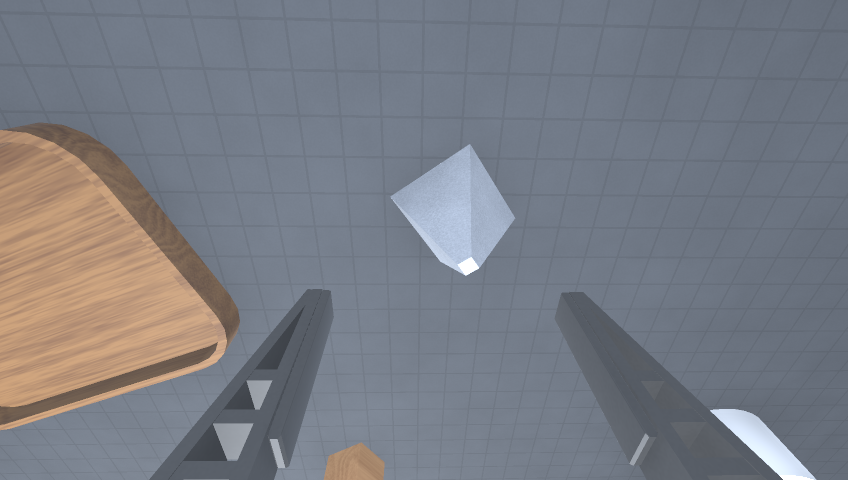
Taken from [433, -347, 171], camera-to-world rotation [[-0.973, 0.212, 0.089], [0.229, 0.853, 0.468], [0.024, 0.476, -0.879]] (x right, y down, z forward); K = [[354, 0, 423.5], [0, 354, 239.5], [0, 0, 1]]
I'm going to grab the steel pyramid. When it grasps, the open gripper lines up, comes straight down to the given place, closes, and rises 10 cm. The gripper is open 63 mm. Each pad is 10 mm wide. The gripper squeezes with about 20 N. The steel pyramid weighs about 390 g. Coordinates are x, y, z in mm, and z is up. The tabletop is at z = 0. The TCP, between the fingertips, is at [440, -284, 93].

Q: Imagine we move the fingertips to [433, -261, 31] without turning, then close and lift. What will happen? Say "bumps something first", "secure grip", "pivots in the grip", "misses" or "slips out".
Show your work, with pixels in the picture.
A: Open fingertips: [391, 252] and [526, 254]
Their height above the table: 31 mm
Way in: clear.
The fingers overlap it by 24 mm from their tips.
They meet a corner or a slope.
That's too steep for friction to hold.
Answer: slips out

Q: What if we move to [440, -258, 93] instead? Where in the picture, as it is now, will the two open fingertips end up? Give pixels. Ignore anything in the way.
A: [361, 366] and [561, 366]

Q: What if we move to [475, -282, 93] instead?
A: [217, 330] and [436, 331]

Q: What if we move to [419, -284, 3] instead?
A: [409, 179] and [534, 182]

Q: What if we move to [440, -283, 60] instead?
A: [351, 245] and [524, 248]

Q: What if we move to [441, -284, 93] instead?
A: [326, 304] and [550, 306]

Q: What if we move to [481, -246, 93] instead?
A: [254, 412] and [441, 412]

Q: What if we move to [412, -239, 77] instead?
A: [453, 354] and [621, 355]

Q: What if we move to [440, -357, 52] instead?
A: [271, 10] and [492, 18]
